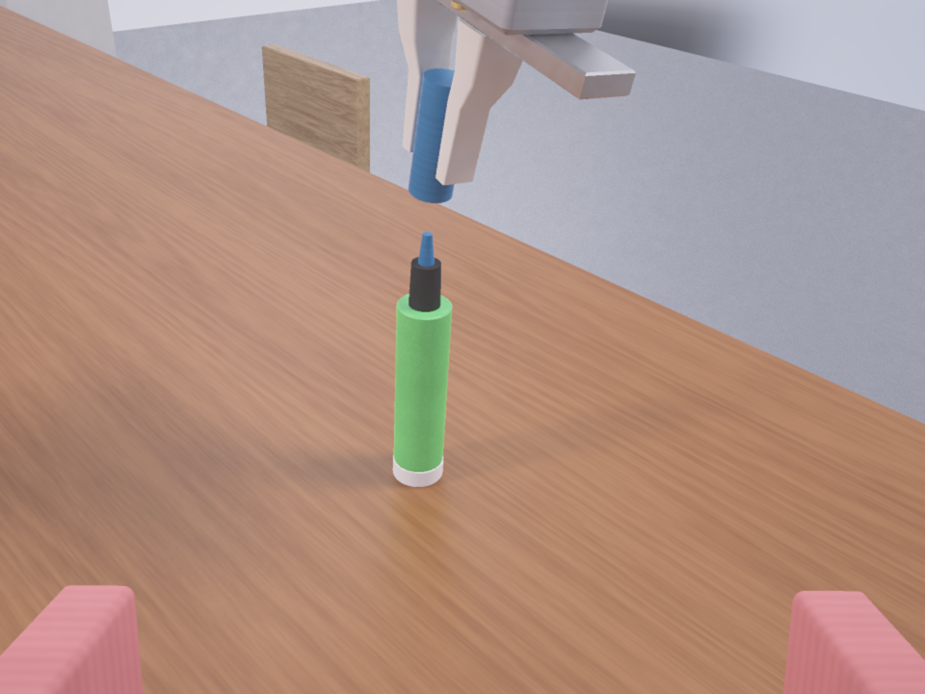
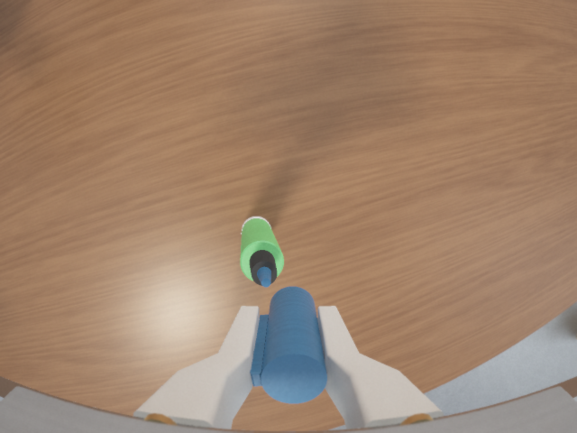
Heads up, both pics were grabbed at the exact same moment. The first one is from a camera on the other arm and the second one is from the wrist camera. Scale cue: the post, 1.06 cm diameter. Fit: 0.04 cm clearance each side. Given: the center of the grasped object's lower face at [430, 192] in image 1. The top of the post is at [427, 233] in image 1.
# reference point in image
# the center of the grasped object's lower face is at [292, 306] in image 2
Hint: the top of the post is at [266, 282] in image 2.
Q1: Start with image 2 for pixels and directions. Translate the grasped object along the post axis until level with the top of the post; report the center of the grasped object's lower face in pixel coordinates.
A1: [288, 294]
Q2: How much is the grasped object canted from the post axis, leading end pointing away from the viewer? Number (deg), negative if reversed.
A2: 0
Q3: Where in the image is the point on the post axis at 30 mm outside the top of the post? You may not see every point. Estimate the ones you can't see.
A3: [274, 322]
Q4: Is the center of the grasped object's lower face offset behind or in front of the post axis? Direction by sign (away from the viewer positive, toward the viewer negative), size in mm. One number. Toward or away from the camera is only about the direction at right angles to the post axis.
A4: 6.3
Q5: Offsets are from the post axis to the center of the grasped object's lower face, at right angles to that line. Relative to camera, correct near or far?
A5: Near
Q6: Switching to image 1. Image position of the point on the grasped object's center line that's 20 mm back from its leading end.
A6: [439, 132]
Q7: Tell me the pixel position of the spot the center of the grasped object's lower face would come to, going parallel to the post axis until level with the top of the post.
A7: [429, 222]
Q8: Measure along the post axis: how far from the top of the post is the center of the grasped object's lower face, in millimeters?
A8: 9.9 mm
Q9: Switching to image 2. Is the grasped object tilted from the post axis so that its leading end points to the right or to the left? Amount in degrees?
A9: 8 degrees right
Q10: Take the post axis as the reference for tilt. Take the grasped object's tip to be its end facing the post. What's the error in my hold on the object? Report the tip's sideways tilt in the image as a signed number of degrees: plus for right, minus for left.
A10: 8°
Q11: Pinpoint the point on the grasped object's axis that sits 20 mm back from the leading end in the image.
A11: [293, 340]
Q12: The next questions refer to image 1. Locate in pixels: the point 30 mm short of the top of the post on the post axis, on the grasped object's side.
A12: [431, 139]
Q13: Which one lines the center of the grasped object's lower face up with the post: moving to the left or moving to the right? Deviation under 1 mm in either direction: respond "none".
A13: none
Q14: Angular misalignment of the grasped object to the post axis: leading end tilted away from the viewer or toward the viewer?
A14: Away
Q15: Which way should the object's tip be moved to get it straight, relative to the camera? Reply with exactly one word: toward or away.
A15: toward
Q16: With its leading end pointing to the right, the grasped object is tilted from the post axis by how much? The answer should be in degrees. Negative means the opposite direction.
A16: -6
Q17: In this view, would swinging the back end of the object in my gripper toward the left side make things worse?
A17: No
